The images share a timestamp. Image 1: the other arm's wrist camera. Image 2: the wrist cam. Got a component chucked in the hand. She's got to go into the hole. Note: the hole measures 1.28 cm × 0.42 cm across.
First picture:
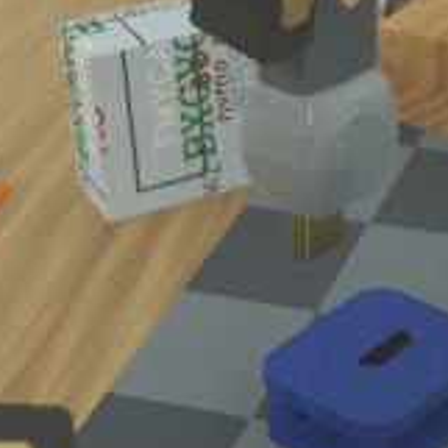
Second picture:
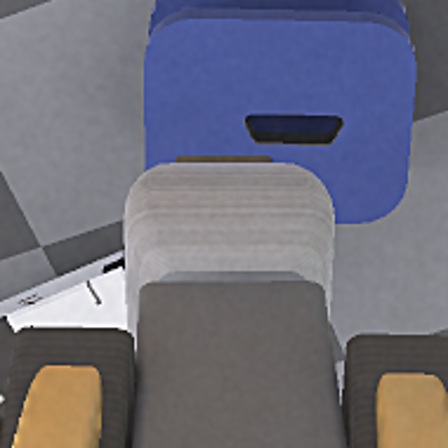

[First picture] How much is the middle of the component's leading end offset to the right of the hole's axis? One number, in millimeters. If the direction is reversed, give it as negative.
-11.1
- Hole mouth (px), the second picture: (293, 130)
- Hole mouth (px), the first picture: (388, 348)
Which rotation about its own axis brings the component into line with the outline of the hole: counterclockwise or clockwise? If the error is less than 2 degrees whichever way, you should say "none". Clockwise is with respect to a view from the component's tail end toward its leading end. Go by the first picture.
none
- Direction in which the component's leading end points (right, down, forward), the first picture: [0.00, 0.87, 0.50]
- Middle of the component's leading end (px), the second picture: (223, 165)
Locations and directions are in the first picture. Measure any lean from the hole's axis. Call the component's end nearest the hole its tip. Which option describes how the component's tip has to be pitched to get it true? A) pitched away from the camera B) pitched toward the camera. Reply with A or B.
A
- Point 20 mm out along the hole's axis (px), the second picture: (296, 207)
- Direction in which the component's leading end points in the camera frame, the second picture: [-0.03, -0.49, 0.87]
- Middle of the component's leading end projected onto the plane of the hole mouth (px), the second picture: (227, 81)
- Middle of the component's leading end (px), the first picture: (320, 249)
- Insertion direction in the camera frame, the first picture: [0.03, 0.85, 0.53]
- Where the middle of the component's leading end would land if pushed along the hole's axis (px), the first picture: (325, 357)
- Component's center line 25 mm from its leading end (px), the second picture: (229, 281)
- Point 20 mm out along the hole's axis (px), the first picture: (385, 253)
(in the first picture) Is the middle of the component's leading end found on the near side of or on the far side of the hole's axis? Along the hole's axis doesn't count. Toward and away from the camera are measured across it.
Near side
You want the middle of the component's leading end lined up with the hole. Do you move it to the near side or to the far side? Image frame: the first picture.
Far side
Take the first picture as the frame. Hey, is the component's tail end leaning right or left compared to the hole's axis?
Right
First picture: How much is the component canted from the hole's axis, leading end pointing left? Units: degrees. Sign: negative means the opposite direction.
2
